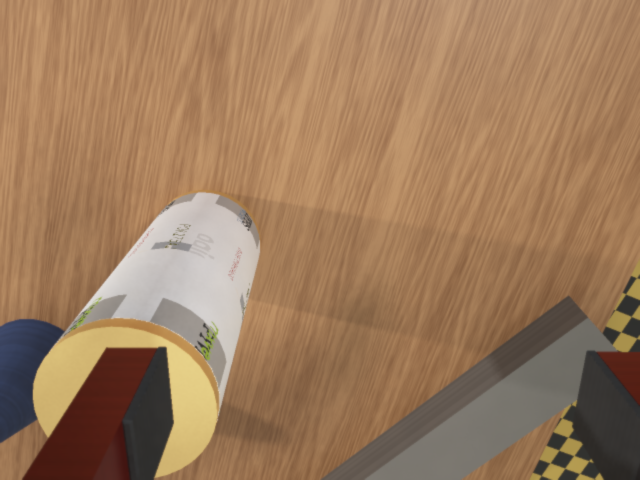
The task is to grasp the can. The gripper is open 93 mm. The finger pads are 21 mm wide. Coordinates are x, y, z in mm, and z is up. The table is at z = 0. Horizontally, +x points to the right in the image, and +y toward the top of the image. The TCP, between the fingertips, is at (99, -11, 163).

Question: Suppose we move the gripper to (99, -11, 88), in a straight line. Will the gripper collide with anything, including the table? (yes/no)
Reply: yes

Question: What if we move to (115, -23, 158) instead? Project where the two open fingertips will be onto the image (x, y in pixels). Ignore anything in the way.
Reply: (243, 416) and (626, 419)

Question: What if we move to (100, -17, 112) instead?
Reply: (212, 307) and (511, 310)

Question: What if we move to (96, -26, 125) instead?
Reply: (194, 355) and (508, 358)

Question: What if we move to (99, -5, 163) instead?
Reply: (168, 363) and (582, 366)

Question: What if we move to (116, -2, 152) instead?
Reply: (246, 328) and (633, 332)
